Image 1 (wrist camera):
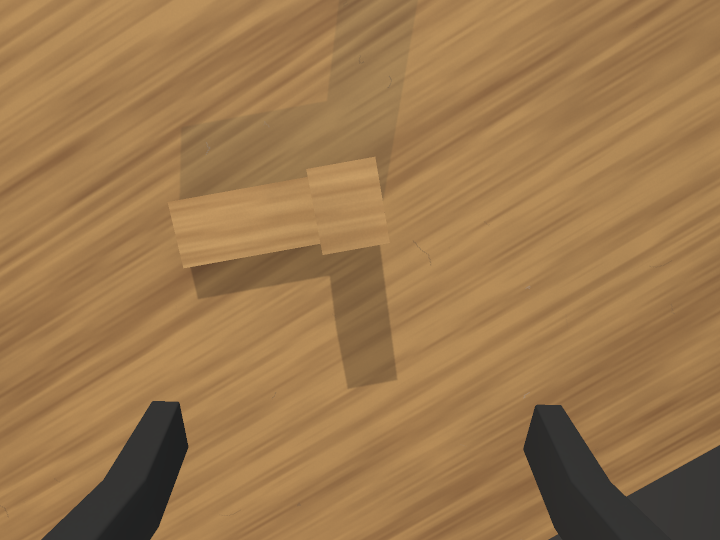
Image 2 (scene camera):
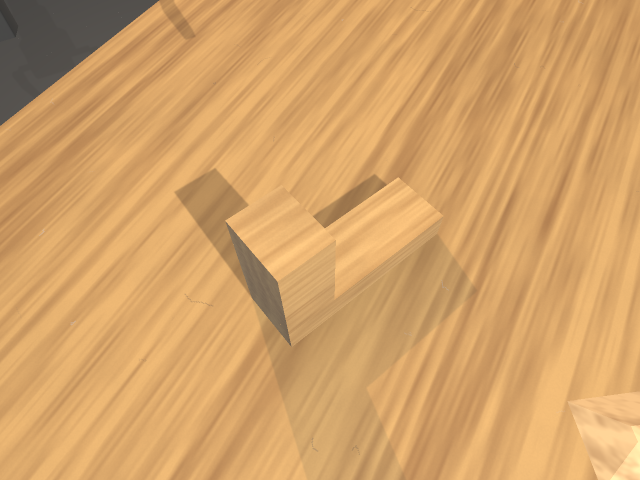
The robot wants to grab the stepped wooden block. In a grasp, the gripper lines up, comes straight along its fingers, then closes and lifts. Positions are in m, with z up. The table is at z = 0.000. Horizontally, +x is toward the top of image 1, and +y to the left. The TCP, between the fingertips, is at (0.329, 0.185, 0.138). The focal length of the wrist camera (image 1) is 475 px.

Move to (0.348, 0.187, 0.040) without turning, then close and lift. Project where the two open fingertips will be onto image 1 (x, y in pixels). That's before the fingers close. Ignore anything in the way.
(248, 287) and (448, 290)

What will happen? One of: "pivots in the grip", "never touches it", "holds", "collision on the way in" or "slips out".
never touches it
